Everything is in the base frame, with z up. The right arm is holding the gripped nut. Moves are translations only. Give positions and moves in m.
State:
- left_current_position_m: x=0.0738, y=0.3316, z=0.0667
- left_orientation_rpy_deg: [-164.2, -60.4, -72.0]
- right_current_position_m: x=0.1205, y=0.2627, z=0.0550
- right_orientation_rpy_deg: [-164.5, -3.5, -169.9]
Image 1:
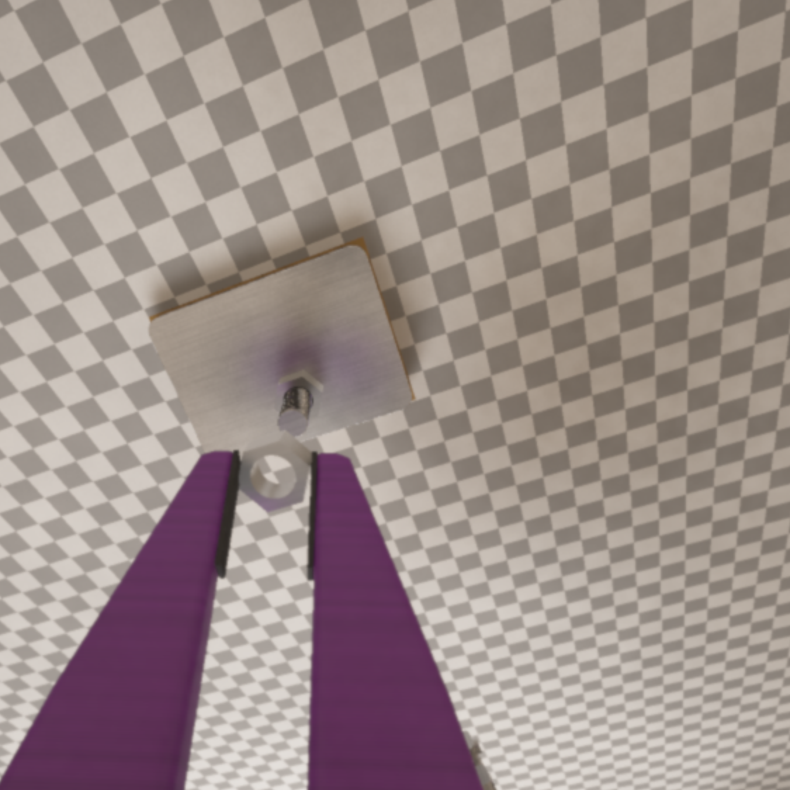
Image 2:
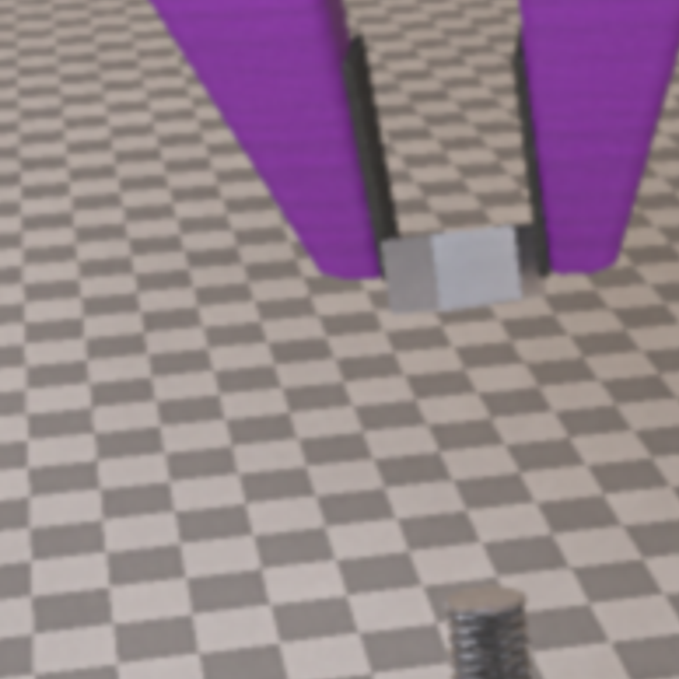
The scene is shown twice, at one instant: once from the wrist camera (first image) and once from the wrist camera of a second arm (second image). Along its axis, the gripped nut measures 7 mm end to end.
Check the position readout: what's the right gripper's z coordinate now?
0.0550 m
